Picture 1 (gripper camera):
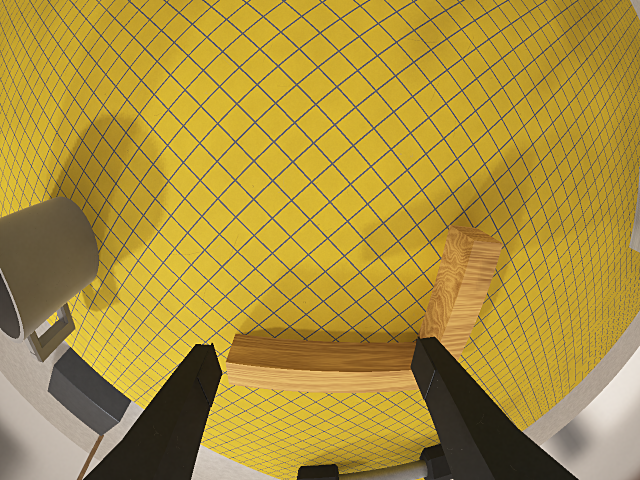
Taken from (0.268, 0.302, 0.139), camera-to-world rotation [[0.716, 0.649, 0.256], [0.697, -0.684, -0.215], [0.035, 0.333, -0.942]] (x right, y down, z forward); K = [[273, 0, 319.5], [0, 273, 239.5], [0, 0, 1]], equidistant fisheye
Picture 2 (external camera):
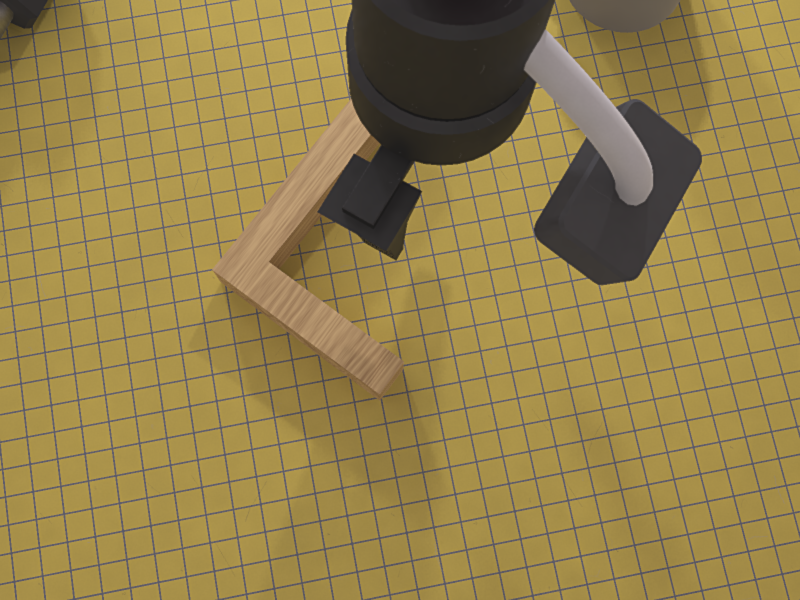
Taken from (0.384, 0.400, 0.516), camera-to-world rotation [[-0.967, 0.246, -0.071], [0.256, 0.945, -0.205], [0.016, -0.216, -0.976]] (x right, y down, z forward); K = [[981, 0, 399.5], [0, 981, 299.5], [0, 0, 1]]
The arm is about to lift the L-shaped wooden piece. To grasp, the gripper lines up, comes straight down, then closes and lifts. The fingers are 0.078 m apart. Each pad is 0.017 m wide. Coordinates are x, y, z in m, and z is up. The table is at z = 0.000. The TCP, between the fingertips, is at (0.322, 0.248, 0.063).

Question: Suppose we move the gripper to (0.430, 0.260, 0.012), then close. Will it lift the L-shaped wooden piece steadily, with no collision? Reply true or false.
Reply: false
